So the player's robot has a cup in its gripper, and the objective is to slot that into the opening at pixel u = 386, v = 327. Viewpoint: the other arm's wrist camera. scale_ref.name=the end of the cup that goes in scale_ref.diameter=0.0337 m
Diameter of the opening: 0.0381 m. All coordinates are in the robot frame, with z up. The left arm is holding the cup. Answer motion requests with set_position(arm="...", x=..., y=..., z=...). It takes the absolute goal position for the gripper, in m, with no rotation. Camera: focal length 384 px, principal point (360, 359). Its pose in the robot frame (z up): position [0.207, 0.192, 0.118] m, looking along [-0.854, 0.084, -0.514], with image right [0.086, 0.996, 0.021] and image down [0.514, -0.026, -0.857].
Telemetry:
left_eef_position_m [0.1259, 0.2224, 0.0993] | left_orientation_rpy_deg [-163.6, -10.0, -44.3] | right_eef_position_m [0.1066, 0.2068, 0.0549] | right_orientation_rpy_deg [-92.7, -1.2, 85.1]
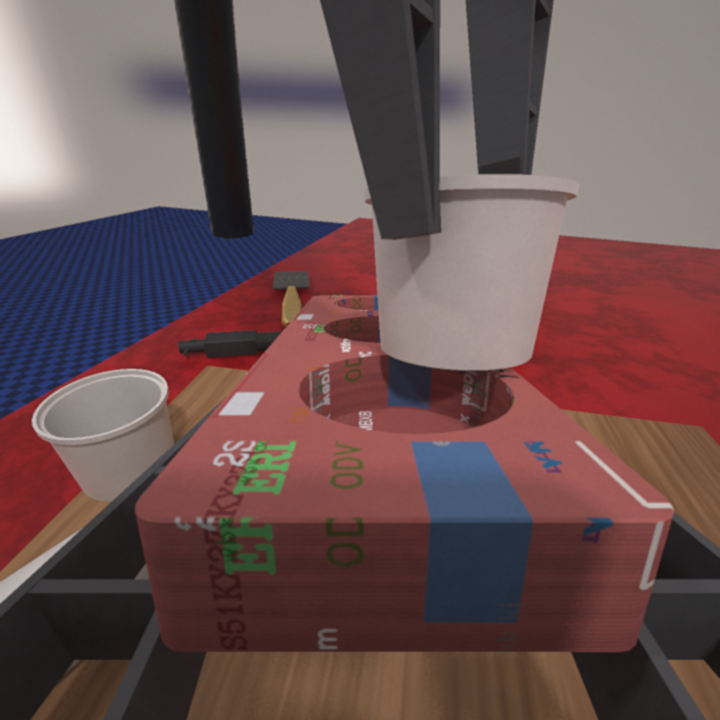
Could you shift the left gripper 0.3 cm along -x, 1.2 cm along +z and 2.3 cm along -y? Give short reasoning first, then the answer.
Now at [0.1259, 0.2224, 0.0993]
Move by [-0.0030, -0.0230, 0.0120]
x: 0.1259 - 0.0030 = 0.1229
y: 0.2224 - 0.0230 = 0.1994
z: 0.0993 + 0.0120 = 0.1113
Final answer: set_position(arm="left", x=0.1229, y=0.1994, z=0.1113)
